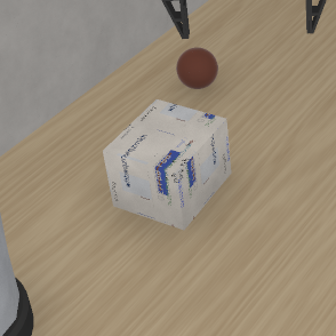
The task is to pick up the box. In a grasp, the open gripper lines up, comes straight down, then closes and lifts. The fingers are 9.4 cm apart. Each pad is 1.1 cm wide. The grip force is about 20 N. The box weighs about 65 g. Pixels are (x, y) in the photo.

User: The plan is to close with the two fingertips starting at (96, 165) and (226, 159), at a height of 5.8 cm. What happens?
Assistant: The fingers miss it, and close on air.
